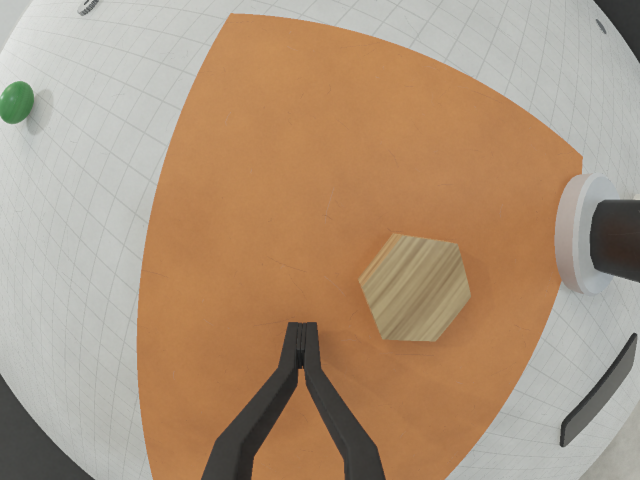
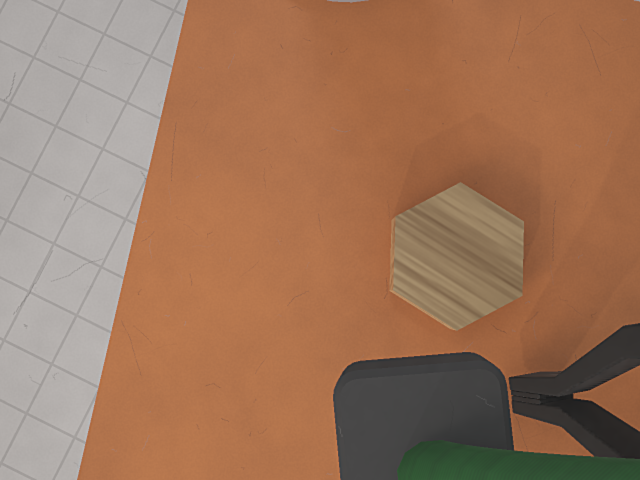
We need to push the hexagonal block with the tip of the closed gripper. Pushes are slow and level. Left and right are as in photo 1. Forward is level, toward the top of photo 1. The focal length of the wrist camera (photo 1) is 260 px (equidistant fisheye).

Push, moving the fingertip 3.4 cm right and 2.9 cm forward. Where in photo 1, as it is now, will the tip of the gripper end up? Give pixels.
[374, 277]

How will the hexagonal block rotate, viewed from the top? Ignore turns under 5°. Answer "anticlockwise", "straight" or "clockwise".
clockwise

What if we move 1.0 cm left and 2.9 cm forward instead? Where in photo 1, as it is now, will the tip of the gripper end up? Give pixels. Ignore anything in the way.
[281, 277]

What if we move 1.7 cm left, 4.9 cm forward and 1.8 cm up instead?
[256, 237]

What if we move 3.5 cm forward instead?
[302, 265]

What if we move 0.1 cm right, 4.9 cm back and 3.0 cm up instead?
[304, 443]
